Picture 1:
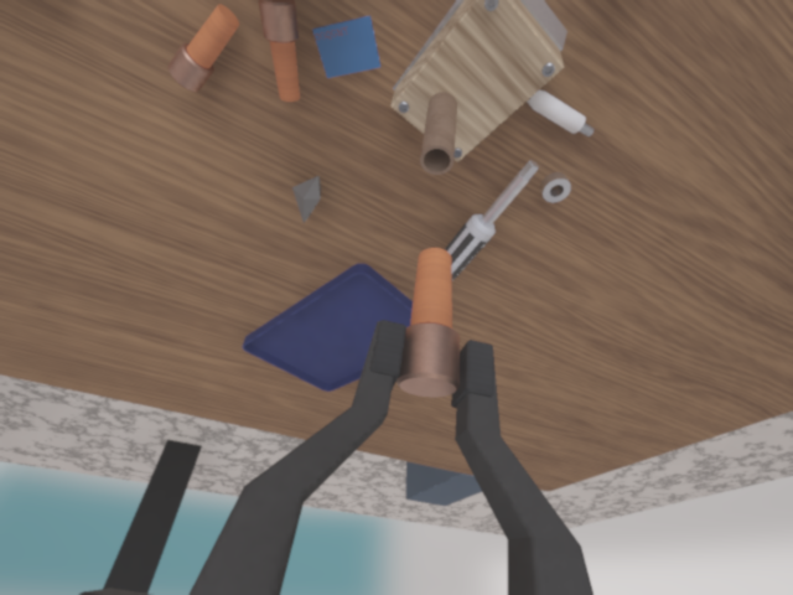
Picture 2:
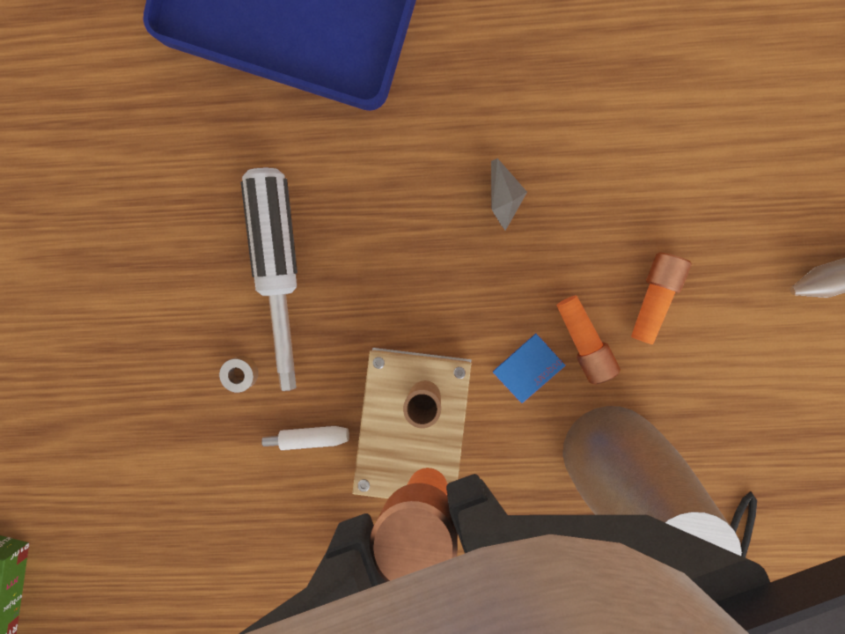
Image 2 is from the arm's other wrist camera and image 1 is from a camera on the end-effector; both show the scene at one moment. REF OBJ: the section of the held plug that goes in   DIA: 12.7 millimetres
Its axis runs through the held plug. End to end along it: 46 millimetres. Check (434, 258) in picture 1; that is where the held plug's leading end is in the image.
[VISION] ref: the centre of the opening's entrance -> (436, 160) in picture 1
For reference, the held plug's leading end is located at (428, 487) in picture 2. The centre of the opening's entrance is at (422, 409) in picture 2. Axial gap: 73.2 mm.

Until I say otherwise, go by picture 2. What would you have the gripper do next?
Tilt the held plug's rear end 3° right, pivoting on its tip. Move the held plug 3.9 mm left and 12.5 mm up in the image. Then slide it straight in.
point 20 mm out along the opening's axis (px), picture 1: (433, 187)
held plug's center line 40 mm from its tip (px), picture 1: (428, 367)
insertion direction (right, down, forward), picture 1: [0.11, -0.82, 0.56]
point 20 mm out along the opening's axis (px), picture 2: (420, 416)
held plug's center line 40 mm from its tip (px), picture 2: (415, 537)
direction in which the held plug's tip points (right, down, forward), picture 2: [0.08, 0.06, 1.00]
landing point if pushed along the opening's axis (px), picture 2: (431, 438)
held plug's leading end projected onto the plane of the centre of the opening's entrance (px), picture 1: (445, 136)

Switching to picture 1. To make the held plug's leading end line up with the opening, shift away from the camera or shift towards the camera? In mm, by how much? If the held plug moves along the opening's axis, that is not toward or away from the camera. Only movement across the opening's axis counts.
away, 12.7 mm
